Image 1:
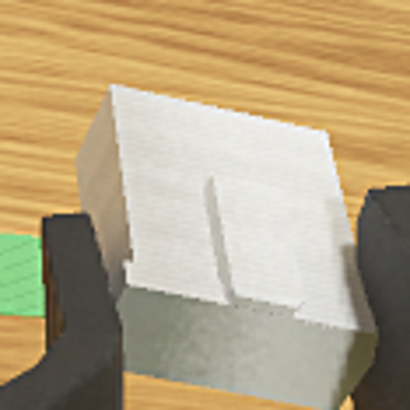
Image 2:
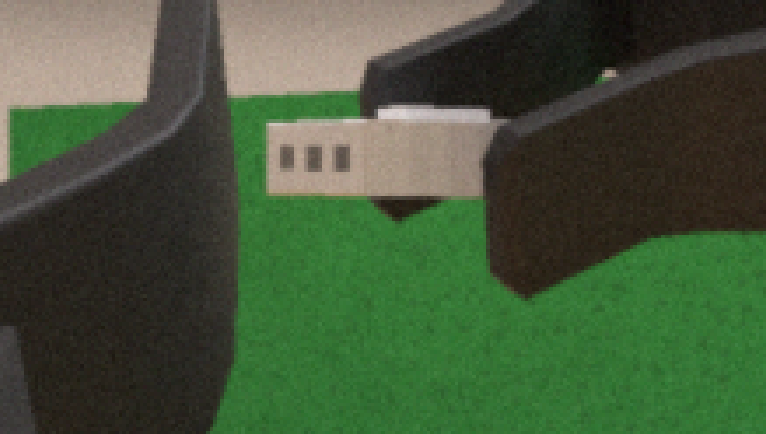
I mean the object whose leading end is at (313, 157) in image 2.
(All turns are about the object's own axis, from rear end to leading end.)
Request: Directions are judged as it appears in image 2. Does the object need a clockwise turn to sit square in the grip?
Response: Yes

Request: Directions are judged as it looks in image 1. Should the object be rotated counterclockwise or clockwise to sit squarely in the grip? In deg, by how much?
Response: Counterclockwise, 20.2 degrees

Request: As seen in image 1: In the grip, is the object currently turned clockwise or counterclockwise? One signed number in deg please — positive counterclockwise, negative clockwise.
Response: -20.2

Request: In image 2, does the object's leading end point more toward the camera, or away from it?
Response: Toward
